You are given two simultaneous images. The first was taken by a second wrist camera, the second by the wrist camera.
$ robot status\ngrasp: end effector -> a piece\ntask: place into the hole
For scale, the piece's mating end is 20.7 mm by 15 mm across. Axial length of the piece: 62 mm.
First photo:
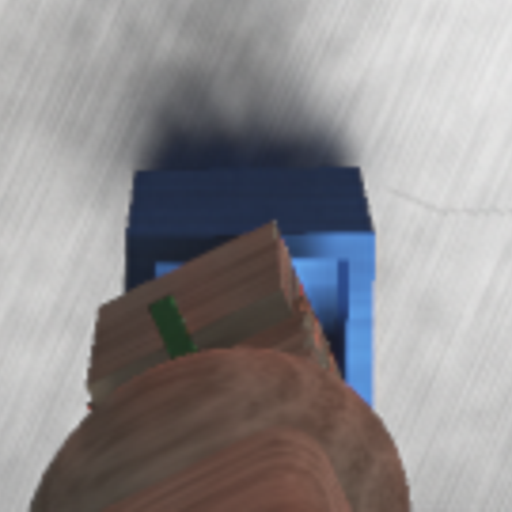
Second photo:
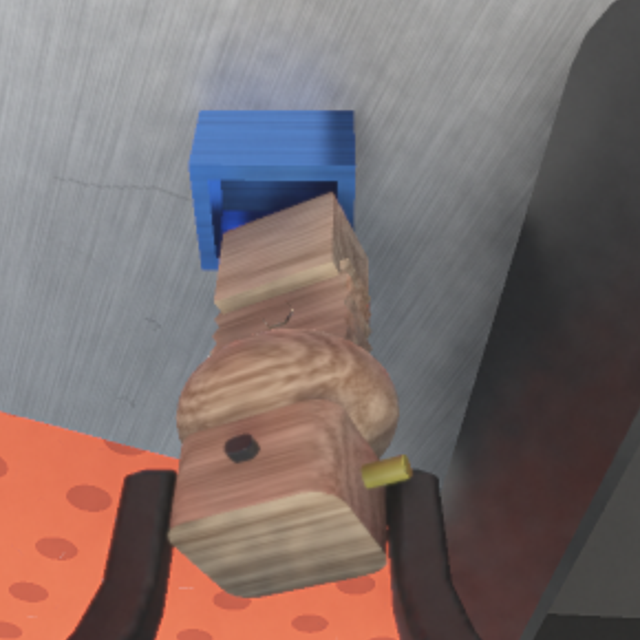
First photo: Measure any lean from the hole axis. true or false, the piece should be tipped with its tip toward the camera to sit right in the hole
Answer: true

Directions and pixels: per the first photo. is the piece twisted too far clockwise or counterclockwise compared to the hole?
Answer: counterclockwise

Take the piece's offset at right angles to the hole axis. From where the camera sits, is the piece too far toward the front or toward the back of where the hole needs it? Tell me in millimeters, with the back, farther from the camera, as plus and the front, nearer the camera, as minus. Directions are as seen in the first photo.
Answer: -2.8 mm

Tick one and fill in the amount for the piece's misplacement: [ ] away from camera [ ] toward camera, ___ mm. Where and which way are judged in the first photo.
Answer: Toward camera, 2.8 mm

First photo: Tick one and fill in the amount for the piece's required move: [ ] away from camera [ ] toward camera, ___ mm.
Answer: Away from camera, 2.8 mm

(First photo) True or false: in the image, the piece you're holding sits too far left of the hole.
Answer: True

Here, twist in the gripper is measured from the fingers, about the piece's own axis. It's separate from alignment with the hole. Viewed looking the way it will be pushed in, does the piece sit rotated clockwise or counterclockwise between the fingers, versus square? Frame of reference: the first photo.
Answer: counterclockwise
